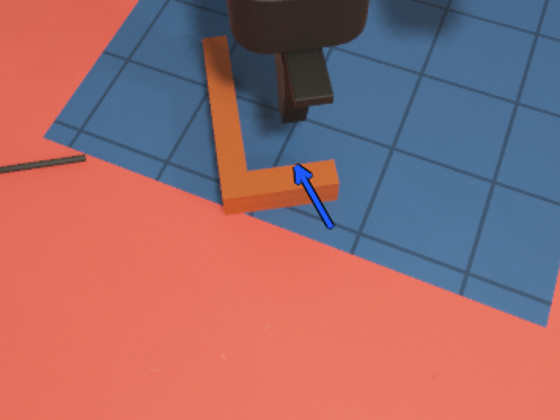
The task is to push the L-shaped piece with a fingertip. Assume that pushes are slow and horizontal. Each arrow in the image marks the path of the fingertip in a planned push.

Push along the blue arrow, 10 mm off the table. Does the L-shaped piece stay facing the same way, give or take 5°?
No

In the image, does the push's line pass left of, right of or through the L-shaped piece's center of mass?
Right of it

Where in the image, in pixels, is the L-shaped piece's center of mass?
(244, 138)

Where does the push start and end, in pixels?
From (330, 225) to (297, 167)
